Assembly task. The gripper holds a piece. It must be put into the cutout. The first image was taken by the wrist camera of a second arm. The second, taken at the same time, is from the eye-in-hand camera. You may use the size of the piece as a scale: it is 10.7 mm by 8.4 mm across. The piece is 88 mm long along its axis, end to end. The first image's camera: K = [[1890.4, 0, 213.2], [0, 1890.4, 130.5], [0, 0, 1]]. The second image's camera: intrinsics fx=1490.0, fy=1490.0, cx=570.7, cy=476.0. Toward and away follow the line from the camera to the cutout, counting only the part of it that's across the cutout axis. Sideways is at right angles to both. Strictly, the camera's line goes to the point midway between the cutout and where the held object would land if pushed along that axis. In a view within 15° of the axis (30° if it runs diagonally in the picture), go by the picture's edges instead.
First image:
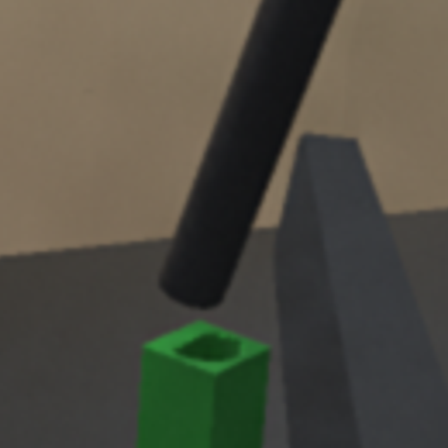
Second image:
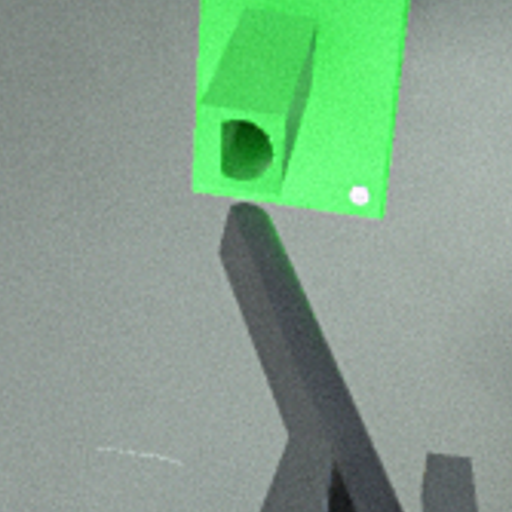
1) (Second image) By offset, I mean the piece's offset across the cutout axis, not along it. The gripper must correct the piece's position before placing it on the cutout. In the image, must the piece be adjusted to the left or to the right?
To the left

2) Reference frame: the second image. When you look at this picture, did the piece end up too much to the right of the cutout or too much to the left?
right

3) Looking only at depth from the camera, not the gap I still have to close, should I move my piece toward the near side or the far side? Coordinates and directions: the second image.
Toward the near side.

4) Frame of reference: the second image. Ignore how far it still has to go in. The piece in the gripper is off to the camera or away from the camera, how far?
Away from the camera, 7.7 mm.

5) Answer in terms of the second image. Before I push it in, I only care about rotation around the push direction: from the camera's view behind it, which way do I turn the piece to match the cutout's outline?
Counterclockwise

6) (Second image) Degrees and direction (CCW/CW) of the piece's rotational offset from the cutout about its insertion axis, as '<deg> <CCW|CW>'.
9.5 CW

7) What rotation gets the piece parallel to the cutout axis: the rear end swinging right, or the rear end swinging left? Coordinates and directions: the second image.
Left

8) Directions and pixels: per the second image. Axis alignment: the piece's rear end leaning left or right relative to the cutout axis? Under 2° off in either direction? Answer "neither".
Right
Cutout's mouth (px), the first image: x=207, y=346
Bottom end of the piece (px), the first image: x=191, y=286
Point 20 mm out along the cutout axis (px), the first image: x=215, y=226
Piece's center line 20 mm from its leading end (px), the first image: x=232, y=178
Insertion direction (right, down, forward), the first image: [-0.07, 0.95, 0.29]
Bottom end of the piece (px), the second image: x=242, y=232
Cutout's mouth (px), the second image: x=240, y=150
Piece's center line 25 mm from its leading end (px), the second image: x=273, y=308
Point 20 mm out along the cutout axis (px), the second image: x=222, y=198
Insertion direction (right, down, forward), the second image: [-0.04, -0.56, 0.83]
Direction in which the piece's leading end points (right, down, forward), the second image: [-0.36, -0.59, 0.72]
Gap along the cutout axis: 13.2 mm
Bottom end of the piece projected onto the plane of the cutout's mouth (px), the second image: x=252, y=199
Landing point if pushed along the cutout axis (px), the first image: x=185, y=367

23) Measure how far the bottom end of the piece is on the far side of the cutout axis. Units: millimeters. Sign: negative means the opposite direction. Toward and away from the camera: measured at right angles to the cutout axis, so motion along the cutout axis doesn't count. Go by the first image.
-8.4

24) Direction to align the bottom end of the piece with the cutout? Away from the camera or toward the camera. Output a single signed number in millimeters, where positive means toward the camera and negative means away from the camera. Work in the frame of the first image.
-8.4
